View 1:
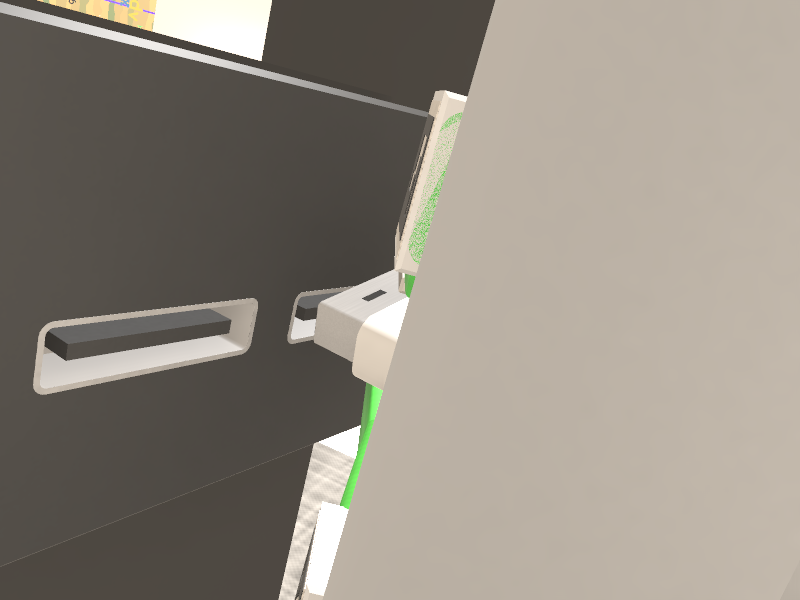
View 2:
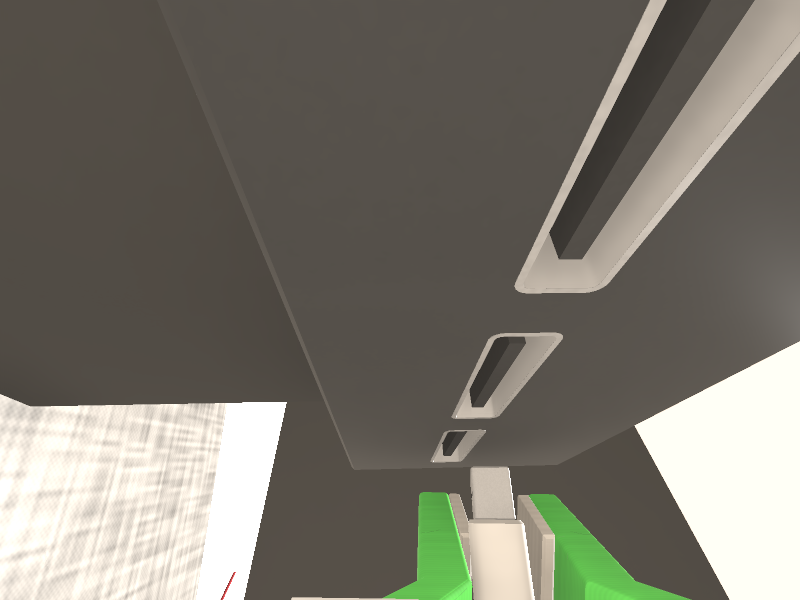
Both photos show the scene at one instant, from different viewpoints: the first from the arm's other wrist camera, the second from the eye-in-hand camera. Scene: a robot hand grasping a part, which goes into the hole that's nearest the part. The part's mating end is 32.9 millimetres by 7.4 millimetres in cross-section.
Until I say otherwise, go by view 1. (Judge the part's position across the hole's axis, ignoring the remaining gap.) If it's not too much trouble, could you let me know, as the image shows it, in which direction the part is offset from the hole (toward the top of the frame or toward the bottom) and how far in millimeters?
Toward the top of the frame, 4 mm

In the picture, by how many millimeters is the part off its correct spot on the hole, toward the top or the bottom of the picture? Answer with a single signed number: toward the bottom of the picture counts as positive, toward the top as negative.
-4 mm

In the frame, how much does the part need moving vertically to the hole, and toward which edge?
4 mm, toward the bottom edge

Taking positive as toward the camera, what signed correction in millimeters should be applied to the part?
-7 mm

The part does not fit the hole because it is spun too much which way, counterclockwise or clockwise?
counterclockwise

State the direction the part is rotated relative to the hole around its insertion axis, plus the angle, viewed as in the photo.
counterclockwise, 11°

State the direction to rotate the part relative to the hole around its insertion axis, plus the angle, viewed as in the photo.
clockwise, 11°

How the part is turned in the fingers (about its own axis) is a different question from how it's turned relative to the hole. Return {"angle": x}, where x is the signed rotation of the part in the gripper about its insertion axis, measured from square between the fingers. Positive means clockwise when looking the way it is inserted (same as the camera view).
{"angle": -11}

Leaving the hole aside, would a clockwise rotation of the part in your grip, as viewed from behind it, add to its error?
No

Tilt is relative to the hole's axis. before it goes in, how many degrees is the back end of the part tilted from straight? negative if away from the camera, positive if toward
-4°
